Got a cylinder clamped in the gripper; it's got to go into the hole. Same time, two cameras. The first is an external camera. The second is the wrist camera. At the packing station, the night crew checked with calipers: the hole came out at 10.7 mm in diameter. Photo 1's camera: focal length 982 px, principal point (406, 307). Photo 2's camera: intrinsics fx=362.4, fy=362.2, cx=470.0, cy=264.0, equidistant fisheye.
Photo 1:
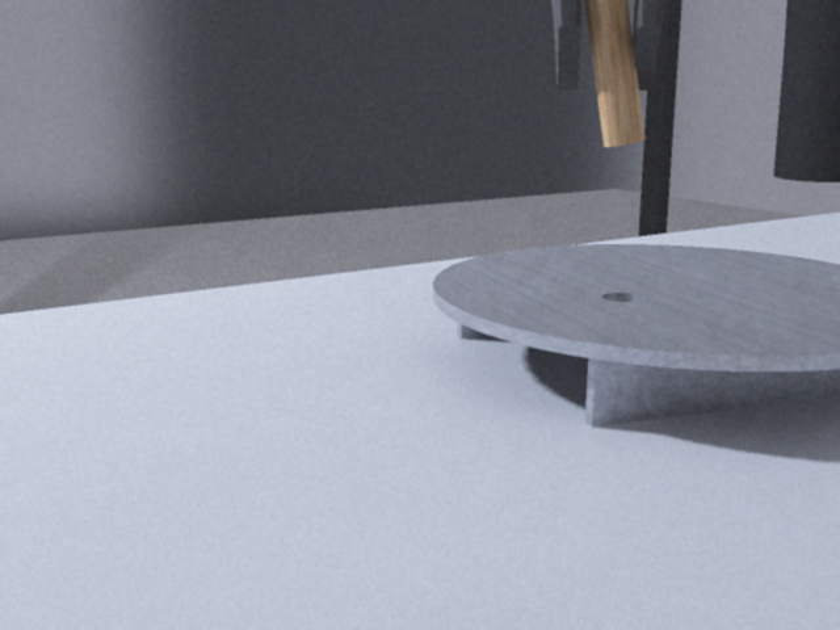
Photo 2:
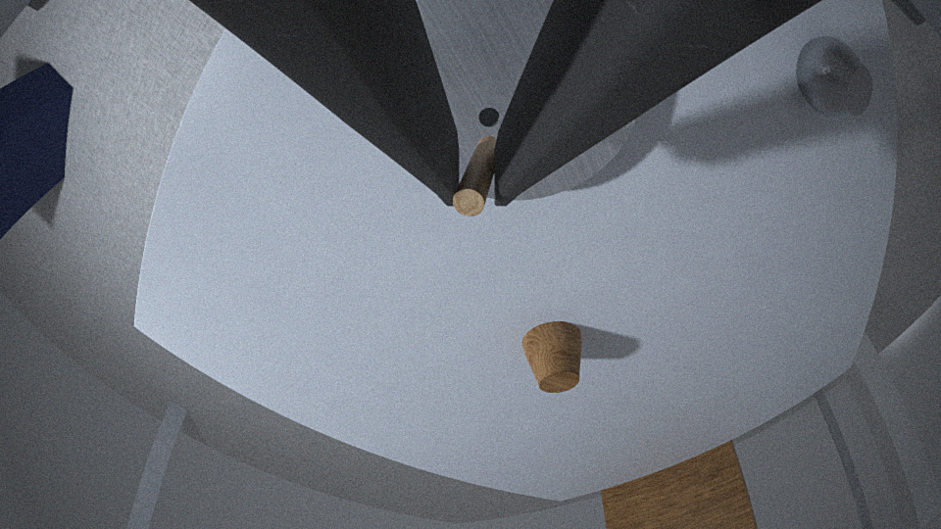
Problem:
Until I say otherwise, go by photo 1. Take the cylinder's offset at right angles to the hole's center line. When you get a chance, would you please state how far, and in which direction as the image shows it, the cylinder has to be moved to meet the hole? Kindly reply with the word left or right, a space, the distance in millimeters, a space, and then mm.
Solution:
right 1.7 mm
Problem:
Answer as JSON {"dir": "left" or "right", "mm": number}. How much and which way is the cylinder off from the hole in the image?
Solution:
{"dir": "left", "mm": 1.7}
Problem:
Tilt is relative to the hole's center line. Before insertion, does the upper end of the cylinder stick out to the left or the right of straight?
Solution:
left
